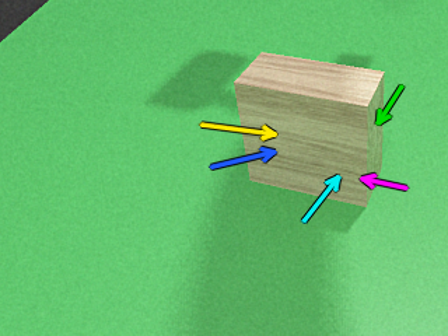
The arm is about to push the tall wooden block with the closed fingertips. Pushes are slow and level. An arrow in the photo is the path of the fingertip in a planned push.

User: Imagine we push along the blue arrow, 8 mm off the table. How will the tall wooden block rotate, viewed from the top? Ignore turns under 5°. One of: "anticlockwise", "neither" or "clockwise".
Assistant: clockwise
